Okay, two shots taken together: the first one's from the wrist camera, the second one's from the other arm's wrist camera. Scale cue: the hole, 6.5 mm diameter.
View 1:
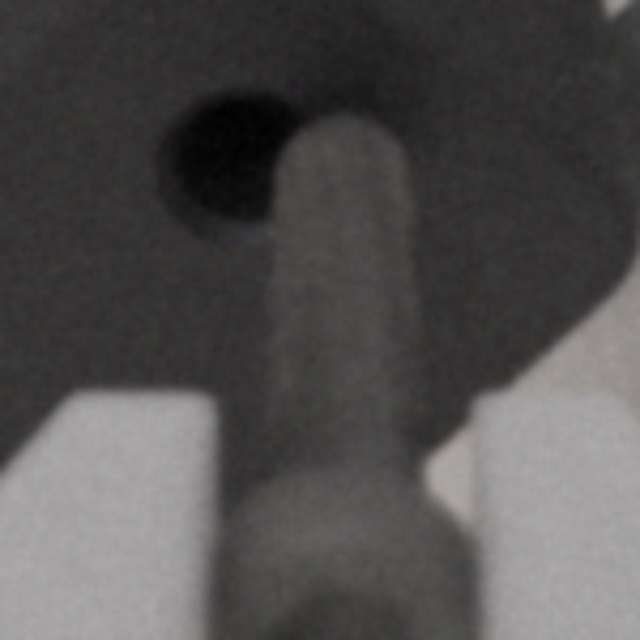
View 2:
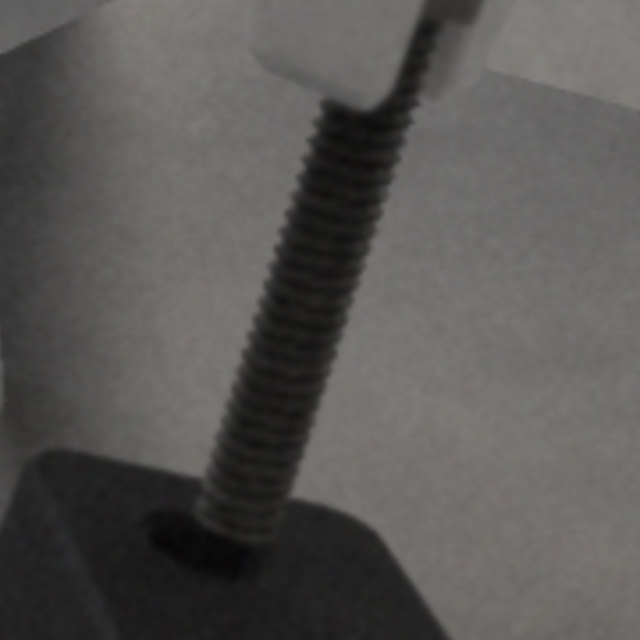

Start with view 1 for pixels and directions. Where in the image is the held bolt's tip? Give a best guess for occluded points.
[344, 175]
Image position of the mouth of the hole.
[246, 170]
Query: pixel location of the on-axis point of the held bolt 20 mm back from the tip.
[344, 381]
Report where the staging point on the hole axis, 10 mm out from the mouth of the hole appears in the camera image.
[236, 289]
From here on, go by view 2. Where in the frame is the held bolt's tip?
[234, 525]
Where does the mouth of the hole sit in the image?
[201, 545]
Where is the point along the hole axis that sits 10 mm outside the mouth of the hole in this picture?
[261, 410]
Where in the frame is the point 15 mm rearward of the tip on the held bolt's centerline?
[302, 312]
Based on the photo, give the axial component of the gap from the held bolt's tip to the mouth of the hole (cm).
0.04
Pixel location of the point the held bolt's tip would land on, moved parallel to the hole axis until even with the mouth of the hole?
[232, 530]
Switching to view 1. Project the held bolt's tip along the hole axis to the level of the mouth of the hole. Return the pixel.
[344, 170]
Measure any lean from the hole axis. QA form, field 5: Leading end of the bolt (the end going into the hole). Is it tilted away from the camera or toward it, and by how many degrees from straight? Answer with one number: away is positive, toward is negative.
7°
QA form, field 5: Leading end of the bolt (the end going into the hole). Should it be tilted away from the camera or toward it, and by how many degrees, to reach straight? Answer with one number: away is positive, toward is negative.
-7°
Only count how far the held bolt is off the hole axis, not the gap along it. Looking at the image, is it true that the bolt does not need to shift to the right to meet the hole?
Yes
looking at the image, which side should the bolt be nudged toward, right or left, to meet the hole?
left
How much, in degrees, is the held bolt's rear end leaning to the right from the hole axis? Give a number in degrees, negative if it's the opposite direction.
0
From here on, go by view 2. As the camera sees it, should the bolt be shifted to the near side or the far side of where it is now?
the near side
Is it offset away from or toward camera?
Away
